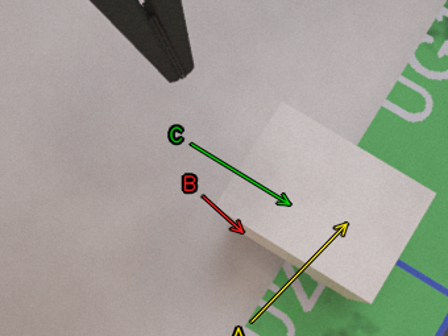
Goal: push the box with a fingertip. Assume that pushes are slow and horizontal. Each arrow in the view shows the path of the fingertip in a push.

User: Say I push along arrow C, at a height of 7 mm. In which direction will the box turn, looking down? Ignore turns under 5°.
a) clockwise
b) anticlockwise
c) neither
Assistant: c
